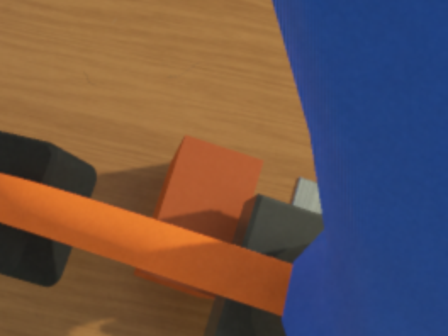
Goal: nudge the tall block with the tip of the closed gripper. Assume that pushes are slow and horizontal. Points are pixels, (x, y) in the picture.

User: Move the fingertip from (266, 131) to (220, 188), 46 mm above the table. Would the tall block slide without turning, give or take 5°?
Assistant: Yes
